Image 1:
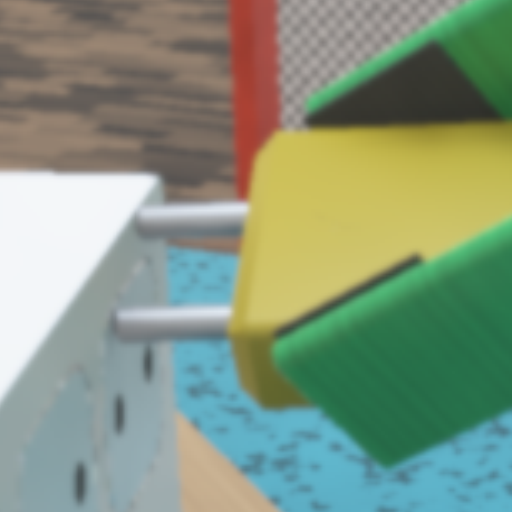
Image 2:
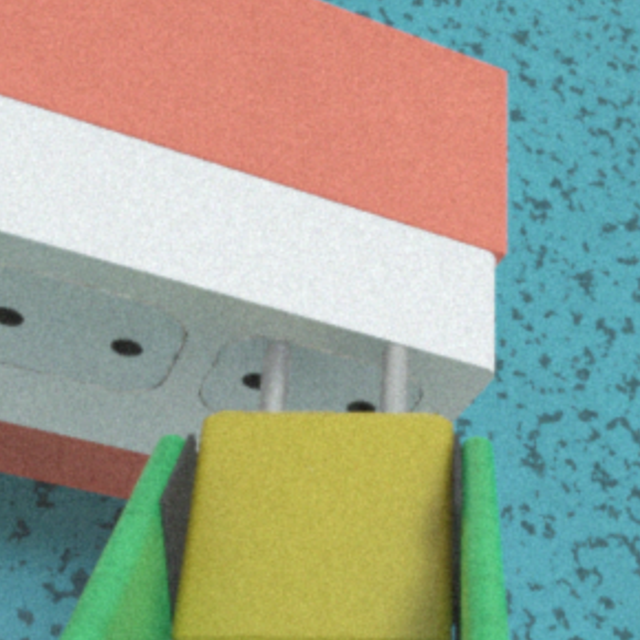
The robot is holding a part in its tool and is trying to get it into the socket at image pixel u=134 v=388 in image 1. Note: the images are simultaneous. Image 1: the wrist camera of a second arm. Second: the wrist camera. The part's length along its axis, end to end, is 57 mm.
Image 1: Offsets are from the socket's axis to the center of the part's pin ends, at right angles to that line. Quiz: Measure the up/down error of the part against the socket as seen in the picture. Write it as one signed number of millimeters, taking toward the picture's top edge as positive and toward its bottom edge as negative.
+14.5 mm
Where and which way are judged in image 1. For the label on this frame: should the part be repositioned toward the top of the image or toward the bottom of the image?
Bottom
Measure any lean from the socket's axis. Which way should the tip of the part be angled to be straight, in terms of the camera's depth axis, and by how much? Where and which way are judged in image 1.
Toward the camera, 2°
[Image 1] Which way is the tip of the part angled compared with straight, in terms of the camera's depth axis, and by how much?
Away from the camera, 2°
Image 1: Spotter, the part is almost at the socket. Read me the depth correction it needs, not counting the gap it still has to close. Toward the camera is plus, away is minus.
-5.9 mm
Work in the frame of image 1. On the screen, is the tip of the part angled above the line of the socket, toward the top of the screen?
No
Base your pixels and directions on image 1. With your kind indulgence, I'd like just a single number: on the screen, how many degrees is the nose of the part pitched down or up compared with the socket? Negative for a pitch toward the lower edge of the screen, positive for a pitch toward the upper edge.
-3°
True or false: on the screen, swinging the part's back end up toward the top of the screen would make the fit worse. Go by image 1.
True
